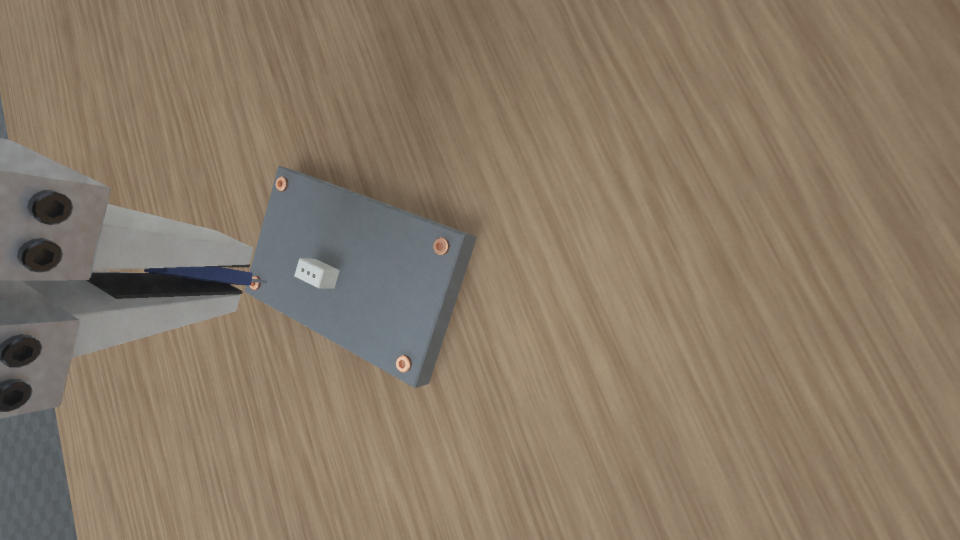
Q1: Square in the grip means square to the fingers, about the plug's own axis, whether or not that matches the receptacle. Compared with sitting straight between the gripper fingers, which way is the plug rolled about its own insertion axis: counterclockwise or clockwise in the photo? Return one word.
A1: counterclockwise

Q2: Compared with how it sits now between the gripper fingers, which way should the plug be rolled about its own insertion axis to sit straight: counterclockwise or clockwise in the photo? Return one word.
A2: clockwise

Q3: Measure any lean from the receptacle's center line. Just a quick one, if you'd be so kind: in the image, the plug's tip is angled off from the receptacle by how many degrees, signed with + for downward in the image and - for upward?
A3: +7°

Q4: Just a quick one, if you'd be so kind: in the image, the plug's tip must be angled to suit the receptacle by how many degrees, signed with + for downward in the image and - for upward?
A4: -7°

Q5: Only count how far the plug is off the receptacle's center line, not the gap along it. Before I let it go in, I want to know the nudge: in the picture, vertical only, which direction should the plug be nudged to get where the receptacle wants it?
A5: Up

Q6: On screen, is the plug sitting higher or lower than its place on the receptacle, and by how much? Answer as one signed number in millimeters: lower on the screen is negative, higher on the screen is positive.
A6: -3.0 mm

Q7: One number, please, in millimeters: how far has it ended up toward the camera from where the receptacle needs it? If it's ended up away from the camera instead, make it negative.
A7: -1.1 mm

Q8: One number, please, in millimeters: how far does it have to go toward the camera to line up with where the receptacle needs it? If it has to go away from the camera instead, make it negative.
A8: +1.1 mm

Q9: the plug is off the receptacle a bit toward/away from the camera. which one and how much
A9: away, 1.1 mm

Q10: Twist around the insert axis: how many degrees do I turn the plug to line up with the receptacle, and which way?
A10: 18°, clockwise

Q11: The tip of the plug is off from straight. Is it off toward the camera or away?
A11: away
